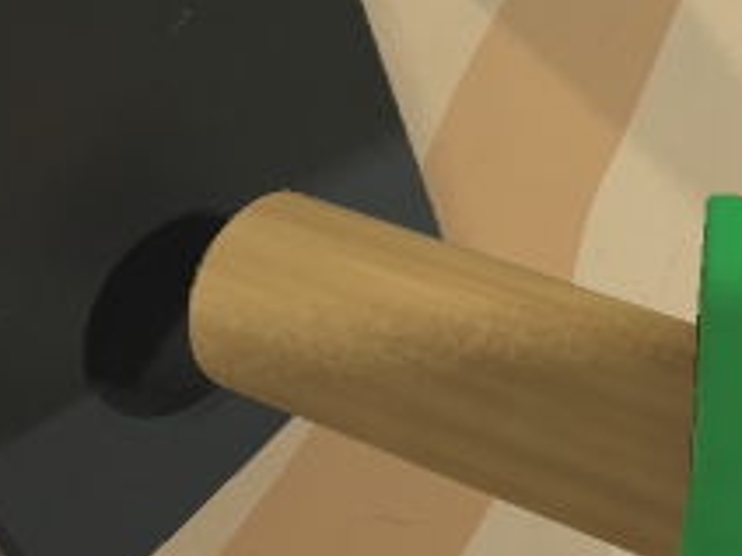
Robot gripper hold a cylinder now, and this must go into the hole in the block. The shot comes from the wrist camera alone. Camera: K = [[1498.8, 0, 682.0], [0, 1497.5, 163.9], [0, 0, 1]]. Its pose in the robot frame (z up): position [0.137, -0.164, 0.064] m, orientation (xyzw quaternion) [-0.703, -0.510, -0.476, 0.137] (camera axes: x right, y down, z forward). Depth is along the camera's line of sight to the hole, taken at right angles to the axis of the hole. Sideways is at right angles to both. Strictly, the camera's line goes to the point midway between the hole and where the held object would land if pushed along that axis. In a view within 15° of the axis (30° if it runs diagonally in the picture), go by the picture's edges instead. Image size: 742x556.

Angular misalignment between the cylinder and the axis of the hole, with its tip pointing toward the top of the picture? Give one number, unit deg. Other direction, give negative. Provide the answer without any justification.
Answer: -5

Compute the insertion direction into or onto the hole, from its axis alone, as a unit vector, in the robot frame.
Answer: [0.00, 0.00, -1.00]

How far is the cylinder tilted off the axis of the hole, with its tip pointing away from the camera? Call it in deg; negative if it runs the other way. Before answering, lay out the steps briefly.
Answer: If it were straight, the cylinder would be seen about 46° from end-on
It's seen about 52° from end-on
Its rear end leans 52 - 46 = 6° further from the camera, so its tip points nearer to the camera
=> -6

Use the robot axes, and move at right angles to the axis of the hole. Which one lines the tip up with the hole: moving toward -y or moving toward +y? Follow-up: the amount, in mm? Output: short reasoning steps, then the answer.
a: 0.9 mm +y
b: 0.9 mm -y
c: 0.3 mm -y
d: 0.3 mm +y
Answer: Move toward the bottom of the picture ≈ 3.5 mm, along [0.60, -0.80, 0.00]
Move further from the camera ≈ 3.2 mm, along [0.80, 0.60, 0.00]
y: 3.5 × -0.8 + 3.2 × 0.6 = -0.9 mm
=> b

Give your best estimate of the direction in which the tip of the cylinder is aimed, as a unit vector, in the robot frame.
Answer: [-0.02, -0.13, -0.99]

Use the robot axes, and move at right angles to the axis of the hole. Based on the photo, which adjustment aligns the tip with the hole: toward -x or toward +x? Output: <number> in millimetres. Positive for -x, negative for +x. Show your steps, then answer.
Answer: Move toward the bottom of the picture ≈ 3.5 mm, along [0.60, -0.80, 0.00]
Move further from the camera ≈ 3.2 mm, along [0.80, 0.60, 0.00]
x: 3.5 × 0.6 + 3.2 × 0.8 = 4.7 mm
=> -4.7
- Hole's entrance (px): x=188, y=321
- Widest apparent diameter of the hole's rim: 224 px
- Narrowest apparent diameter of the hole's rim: 156 px
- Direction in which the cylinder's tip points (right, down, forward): [-0.88, -0.25, 0.40]
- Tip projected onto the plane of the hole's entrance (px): x=184, y=251
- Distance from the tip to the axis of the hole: 4.7 mm
